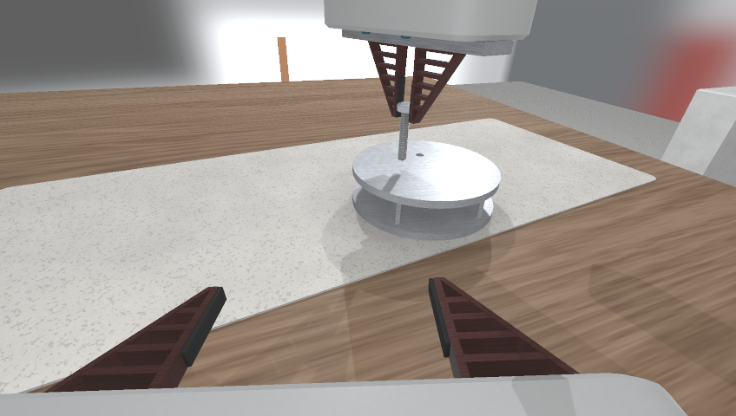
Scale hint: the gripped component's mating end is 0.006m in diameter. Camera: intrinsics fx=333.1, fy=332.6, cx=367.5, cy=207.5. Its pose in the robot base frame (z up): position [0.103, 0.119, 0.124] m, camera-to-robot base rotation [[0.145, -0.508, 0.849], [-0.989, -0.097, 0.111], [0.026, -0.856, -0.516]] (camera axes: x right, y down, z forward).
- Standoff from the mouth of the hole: 6.9 mm
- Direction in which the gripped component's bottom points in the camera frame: [-0.02, 0.84, 0.55]
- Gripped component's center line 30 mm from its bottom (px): (405, 115)
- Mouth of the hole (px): (419, 155)
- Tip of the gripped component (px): (401, 158)
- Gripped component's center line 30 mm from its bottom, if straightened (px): (405, 115)
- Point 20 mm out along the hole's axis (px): (422, 129)
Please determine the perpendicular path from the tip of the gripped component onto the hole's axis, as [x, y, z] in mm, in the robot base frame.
[27.4, -12.6, 0.0]
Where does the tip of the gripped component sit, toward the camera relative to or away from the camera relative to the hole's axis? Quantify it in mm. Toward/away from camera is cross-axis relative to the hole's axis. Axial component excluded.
Toward, 27.5 mm
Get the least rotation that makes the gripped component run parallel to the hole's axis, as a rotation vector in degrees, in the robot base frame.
[0, 2, 0]
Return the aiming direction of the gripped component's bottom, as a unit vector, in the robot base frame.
[0.04, 0.00, -1.00]
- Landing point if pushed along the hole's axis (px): (401, 168)
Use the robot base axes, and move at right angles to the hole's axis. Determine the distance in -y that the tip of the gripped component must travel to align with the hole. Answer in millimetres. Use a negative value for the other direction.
+12.6
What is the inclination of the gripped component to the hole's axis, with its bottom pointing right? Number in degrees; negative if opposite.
0
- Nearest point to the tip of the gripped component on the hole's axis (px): (420, 146)
